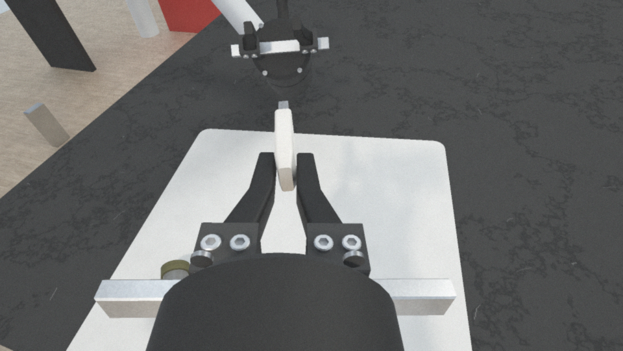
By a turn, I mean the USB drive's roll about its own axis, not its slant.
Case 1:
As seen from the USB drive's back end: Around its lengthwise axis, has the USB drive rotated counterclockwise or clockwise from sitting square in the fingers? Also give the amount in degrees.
Counterclockwise, 6°
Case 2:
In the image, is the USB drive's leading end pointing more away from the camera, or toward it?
Away
